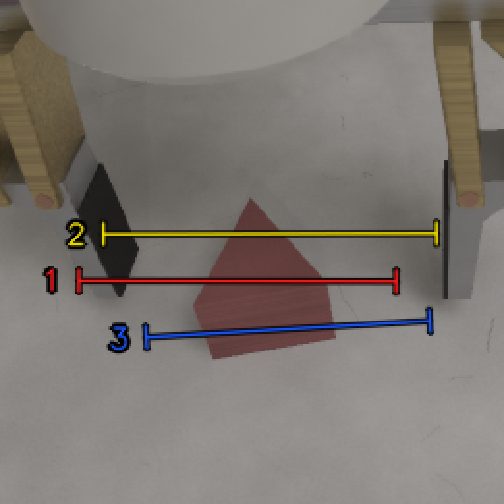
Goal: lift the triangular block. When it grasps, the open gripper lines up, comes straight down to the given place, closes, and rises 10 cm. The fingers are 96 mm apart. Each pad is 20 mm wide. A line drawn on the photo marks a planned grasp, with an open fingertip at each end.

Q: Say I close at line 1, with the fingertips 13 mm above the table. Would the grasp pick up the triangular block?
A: Yes
